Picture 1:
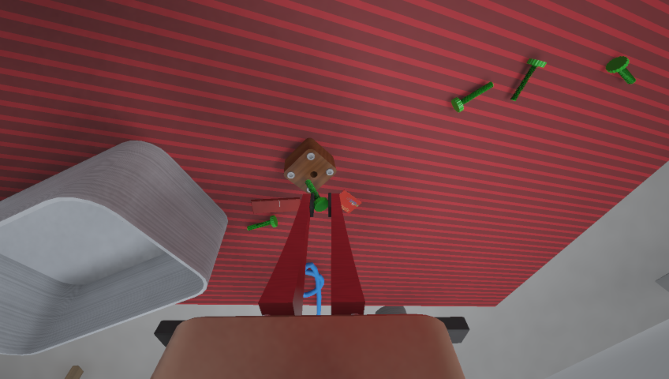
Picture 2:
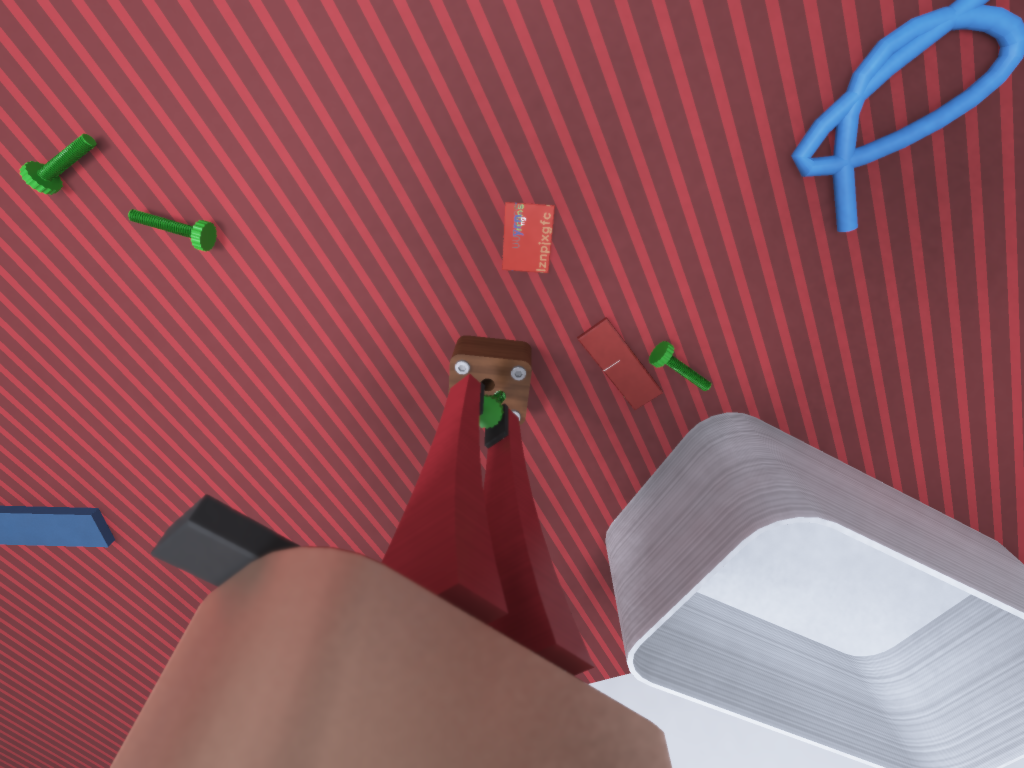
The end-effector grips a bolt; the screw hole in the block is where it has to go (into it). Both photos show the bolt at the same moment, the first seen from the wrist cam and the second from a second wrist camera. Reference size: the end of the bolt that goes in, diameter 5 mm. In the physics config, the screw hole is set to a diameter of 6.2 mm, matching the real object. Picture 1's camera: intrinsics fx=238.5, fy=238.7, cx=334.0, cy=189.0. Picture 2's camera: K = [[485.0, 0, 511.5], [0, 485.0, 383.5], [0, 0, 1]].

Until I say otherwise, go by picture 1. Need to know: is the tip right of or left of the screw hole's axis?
left
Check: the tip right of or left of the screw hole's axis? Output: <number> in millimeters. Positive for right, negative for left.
-5.5
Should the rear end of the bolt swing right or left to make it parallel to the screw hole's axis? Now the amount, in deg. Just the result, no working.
left, 18°
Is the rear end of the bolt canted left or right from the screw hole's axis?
right
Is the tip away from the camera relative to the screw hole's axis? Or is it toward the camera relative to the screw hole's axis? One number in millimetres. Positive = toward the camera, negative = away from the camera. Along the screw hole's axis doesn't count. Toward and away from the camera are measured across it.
-2.9
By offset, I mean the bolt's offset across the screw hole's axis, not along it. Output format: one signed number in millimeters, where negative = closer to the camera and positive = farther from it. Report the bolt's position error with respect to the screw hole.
2.9
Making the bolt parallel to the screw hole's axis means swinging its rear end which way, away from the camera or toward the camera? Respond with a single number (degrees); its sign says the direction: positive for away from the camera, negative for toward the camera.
-7
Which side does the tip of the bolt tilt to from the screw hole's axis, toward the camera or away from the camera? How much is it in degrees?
toward, 7°
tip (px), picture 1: [307, 181]
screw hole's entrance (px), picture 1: [313, 174]
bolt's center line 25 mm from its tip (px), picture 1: [319, 201]
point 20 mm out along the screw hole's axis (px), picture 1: [315, 188]
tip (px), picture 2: [500, 396]
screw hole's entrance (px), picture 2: [487, 384]
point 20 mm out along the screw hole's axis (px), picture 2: [483, 408]
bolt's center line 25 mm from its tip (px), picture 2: [488, 409]
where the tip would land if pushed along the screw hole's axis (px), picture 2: [501, 389]
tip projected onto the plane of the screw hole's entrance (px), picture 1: [307, 177]
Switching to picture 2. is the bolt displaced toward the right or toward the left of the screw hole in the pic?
toward the right
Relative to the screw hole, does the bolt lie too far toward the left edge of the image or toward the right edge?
It lies too far toward the right edge.
